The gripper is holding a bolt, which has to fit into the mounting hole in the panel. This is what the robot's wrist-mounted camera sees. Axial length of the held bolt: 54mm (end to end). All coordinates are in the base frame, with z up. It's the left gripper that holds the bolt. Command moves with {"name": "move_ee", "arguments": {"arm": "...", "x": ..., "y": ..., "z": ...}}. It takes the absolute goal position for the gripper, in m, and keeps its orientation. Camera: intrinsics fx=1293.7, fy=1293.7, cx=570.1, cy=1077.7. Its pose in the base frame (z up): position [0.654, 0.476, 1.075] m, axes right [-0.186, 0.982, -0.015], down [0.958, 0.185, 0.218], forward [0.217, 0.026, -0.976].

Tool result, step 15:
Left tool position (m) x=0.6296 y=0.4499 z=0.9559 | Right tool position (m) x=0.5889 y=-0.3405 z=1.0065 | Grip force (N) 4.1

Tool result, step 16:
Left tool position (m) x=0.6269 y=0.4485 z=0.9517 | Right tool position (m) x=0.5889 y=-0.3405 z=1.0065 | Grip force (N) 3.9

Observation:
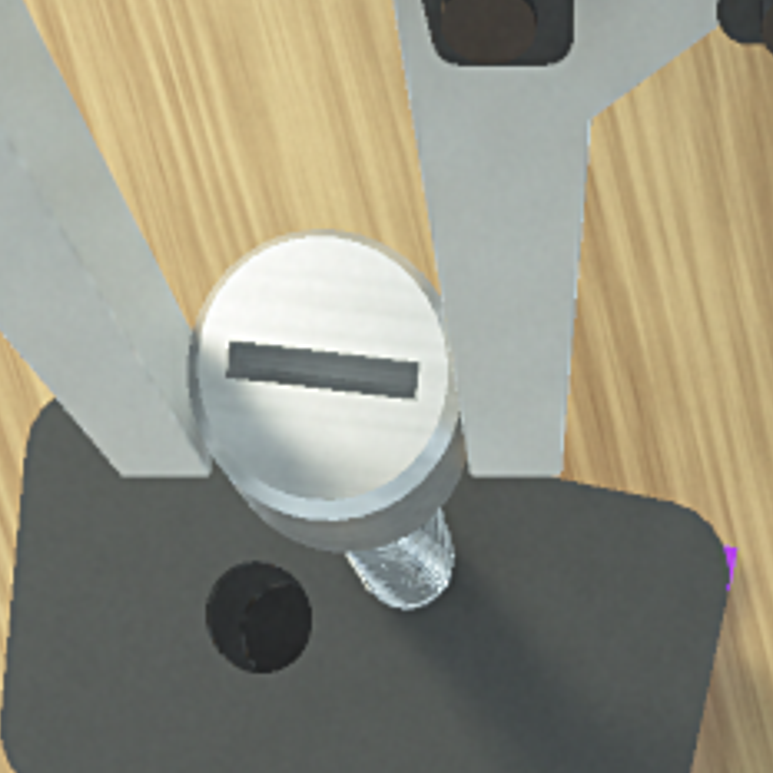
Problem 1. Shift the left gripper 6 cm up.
{"name": "move_ee", "arguments": {"arm": "left", "x": 0.6269, "y": 0.4485, "z": 1.0117}}

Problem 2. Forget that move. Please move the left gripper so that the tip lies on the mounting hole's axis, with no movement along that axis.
{"name": "move_ee", "arguments": {"arm": "left", "x": 0.6367, "y": 0.4310, "z": 0.9517}}
